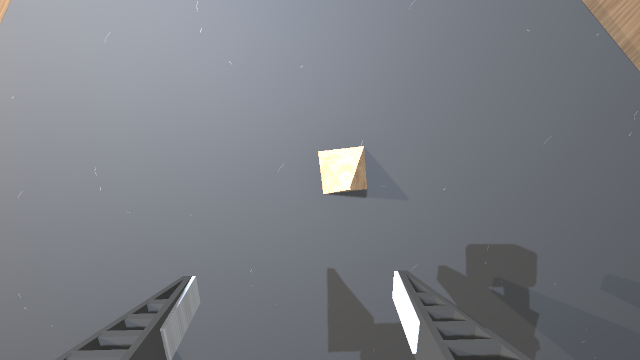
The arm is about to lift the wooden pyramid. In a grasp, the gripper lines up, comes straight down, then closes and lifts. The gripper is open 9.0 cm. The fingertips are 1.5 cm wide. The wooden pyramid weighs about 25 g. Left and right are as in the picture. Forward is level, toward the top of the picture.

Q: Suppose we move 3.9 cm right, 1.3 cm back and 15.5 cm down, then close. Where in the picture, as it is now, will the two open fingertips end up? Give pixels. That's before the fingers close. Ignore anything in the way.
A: (299, 193) and (392, 191)

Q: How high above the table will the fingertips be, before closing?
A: 3.0 cm

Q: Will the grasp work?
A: Yes

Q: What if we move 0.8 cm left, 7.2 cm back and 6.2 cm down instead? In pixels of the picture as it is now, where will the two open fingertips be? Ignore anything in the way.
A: (230, 316) and (353, 312)

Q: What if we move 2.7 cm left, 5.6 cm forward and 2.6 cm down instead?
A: (147, 157) and (333, 154)

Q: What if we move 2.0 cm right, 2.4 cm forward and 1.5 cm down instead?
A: (245, 226) and (430, 222)

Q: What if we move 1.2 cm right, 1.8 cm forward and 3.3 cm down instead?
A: (238, 221) and (402, 217)

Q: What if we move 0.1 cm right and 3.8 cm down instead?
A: (223, 246) and (378, 242)

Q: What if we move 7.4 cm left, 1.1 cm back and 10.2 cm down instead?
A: (152, 216) and (266, 214)

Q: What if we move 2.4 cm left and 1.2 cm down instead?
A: (157, 274) and (338, 269)
